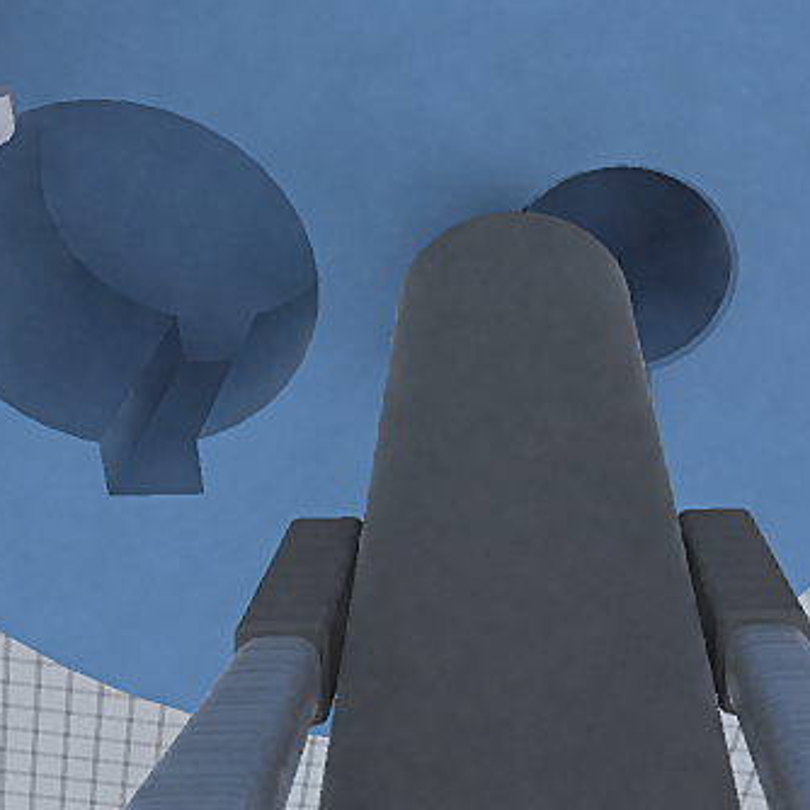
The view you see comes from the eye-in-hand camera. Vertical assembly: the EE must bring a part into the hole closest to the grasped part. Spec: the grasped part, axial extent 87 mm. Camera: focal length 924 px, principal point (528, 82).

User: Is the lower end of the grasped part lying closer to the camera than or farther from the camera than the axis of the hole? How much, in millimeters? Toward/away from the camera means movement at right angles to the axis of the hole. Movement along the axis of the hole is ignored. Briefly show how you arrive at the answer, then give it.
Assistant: Leading end at (514, 310), hole at (618, 274)
Gap along the axis ≈ 3.8 mm
Pushed straight in, it lands at (514, 298)
Its miss has a component of 11.7 px farther from the camera
Scale that way ≈ 5.42 px/mm
Offset = 11.7 / 5.42 = 2.2 mm
=> Farther, 2.2 mm
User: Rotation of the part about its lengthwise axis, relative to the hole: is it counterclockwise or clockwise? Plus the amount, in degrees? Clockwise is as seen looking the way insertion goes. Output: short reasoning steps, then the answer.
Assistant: Across its leading end, its midline runs from (399, 313) to (628, 307)
Matched to the hole, that would run from (399, 313) to (628, 307)
So it's rolled about 0°
=> 0°
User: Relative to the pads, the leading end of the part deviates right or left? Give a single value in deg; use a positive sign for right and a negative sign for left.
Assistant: -1
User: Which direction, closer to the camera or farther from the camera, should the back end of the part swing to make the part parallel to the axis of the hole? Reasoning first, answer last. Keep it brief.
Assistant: If it were straight, the part would be seen about 32° from end-on
It's seen about 37° from end-on
Its back end leans 37 - 32 = 5° farther from the camera, so its leading end points closer to the camera
=> Closer
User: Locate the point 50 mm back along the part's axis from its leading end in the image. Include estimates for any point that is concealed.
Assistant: (522, 595)
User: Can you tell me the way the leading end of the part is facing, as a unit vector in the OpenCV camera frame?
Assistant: [-0.03, -0.40, 0.92]
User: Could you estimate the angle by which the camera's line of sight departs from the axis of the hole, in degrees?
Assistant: 30°
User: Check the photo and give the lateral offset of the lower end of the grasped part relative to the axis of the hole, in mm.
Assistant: 17.5 mm
